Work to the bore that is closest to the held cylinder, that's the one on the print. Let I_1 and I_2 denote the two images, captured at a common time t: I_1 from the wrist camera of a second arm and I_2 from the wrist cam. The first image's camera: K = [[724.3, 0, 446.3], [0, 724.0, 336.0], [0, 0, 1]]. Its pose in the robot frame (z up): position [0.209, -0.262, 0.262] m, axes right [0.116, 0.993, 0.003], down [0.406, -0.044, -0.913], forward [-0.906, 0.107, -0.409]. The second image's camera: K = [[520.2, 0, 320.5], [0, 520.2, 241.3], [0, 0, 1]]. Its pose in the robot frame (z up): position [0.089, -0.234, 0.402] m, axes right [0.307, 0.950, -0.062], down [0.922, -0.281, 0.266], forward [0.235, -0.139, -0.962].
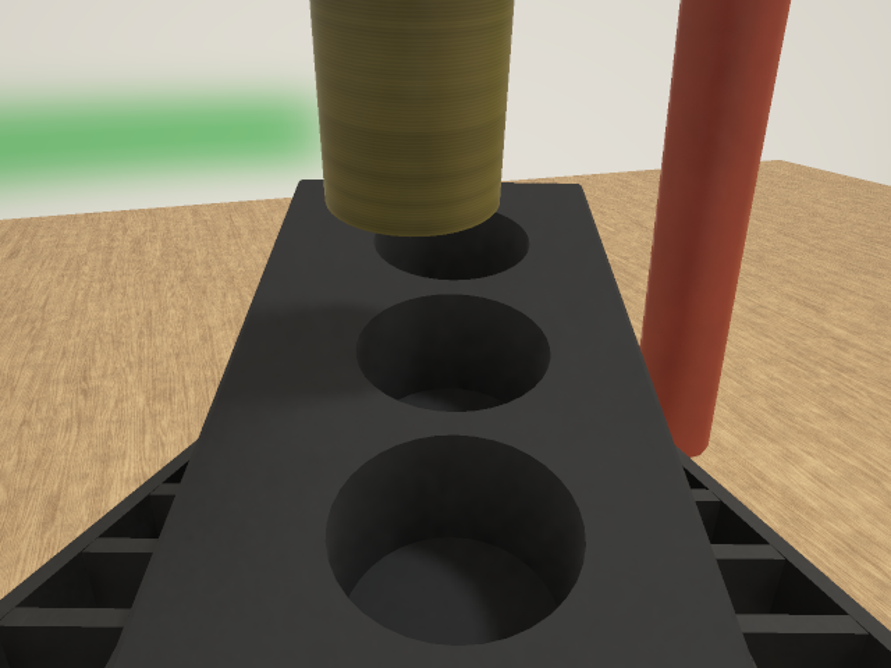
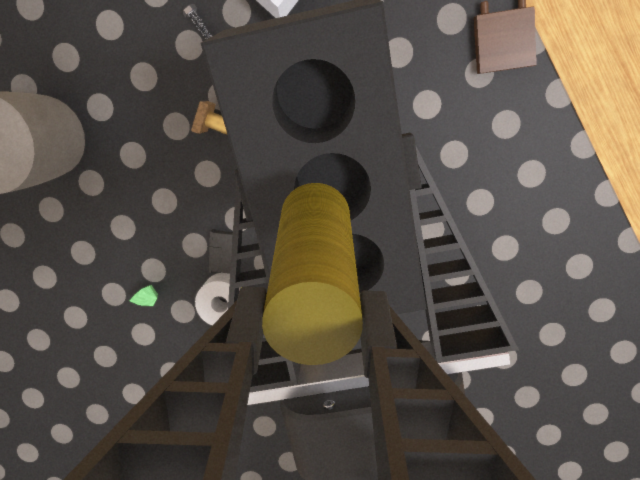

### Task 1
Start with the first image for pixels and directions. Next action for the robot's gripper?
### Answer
Shift the held cylinder 6 mm right. Then slide it straight in.
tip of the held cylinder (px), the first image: (413, 196)
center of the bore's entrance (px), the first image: (453, 346)
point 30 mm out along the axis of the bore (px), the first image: (459, 141)
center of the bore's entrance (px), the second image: (332, 190)
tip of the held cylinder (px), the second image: (315, 215)
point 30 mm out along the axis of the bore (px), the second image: (333, 226)
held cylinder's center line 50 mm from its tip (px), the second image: (313, 300)
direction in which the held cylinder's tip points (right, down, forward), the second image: [0.00, -0.44, 0.90]
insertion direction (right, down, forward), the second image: [0.01, -0.46, 0.89]
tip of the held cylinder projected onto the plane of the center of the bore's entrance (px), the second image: (316, 189)
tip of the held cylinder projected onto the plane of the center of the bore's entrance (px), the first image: (414, 340)
